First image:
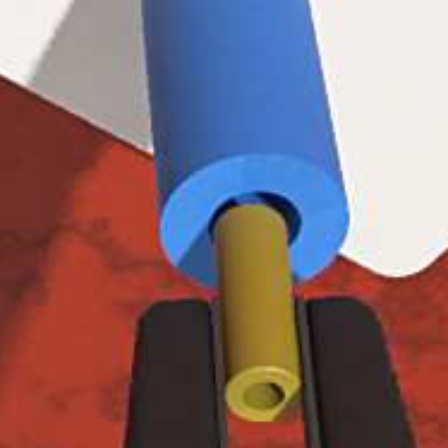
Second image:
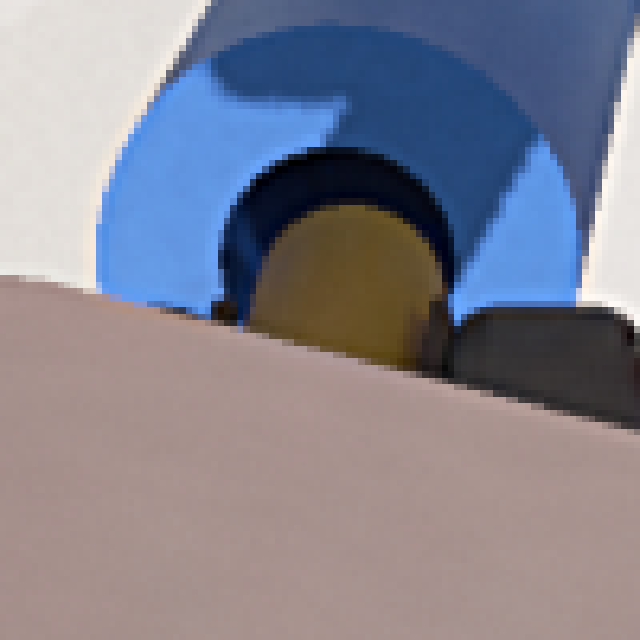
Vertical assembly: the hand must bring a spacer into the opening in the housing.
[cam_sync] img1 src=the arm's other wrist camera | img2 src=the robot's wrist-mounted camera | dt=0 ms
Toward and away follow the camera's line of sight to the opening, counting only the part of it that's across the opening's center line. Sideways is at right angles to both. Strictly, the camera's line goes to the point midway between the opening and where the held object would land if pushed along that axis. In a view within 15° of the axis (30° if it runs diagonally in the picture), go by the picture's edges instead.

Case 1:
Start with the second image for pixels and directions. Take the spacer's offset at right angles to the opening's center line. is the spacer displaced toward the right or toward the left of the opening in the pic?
toward the right
